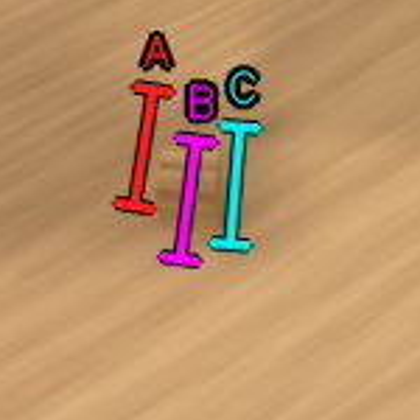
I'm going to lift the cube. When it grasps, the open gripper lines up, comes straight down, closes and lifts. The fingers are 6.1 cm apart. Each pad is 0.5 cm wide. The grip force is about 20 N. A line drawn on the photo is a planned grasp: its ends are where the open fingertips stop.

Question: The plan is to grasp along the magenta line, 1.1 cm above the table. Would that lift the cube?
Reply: Yes
